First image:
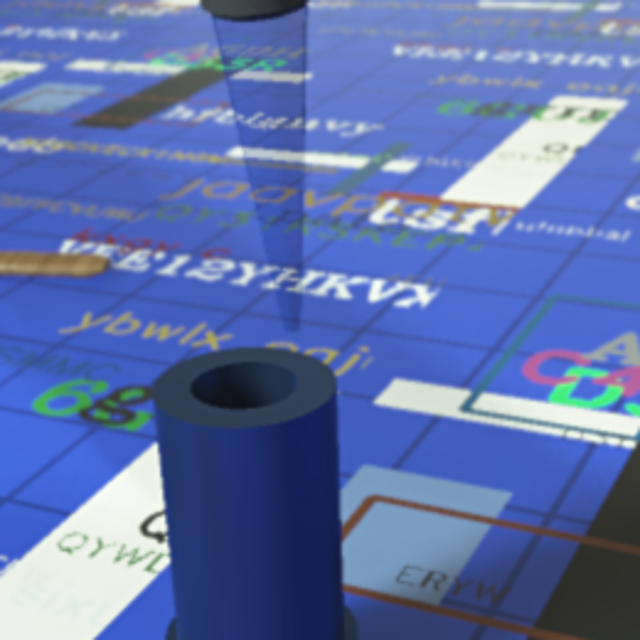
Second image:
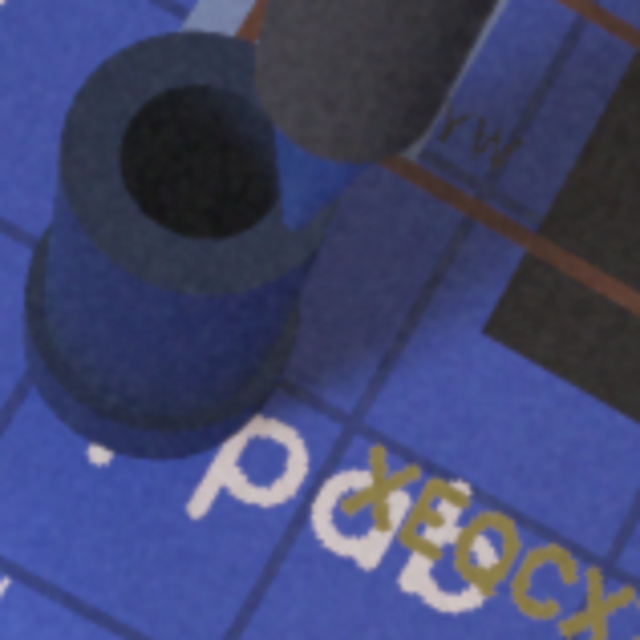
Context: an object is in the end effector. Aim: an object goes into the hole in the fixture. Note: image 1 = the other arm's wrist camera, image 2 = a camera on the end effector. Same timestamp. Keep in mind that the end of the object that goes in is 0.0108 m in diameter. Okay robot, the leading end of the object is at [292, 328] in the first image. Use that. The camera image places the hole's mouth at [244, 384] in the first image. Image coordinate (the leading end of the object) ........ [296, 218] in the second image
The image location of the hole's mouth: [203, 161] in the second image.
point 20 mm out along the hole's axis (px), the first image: [234, 247]
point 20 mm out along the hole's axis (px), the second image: [227, 74]
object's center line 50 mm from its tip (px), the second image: [365, 32]
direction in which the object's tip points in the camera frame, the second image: [-0.19, 0.11, 0.97]
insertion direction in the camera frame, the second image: [-0.24, 0.22, 0.95]
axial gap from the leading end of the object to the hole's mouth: 11.9 mm
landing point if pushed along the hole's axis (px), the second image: [277, 262]
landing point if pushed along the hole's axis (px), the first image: [296, 411]
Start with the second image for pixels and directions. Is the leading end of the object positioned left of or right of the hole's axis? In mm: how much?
right, 9.2 mm
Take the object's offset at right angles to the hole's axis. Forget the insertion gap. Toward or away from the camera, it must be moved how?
Away from the camera
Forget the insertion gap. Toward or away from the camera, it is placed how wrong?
Too much toward the camera
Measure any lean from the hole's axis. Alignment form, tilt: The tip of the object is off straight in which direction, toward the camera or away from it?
The tip is off straight by 7° away from the camera.
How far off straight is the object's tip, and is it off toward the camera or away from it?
7°, away from the camera
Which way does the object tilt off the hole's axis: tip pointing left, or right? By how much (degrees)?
right, 1°
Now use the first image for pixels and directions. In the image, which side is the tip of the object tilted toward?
Right
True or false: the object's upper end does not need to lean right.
false
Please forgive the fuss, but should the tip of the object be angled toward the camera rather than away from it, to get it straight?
Yes
